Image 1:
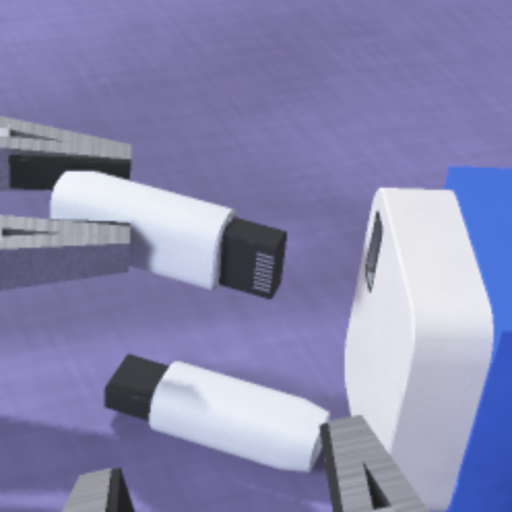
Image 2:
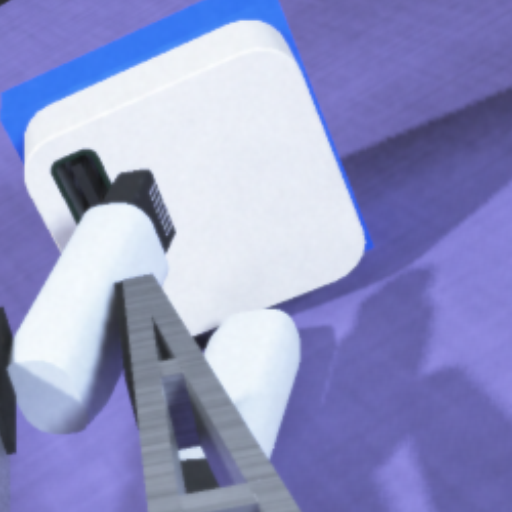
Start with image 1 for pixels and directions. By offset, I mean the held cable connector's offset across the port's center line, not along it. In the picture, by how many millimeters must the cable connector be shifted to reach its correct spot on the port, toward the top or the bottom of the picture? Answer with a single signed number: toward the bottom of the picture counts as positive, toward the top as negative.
-4 mm

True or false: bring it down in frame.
False

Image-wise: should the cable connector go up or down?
Up

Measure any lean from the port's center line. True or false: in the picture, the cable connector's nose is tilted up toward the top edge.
False

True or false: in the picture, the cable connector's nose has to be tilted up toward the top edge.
True

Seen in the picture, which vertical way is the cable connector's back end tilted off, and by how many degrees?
Up, 13°

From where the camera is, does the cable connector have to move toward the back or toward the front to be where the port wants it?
back

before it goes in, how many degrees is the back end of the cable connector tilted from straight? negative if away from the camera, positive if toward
-19°
